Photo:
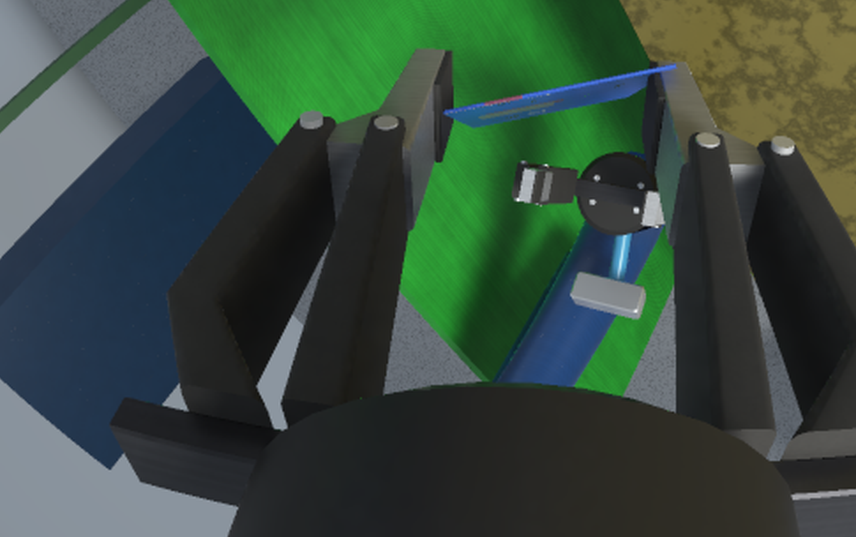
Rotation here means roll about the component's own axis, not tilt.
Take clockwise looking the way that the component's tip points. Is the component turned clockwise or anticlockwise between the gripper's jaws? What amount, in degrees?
Anticlockwise, 14 degrees
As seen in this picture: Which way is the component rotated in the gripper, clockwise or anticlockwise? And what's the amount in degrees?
Anticlockwise, 14 degrees
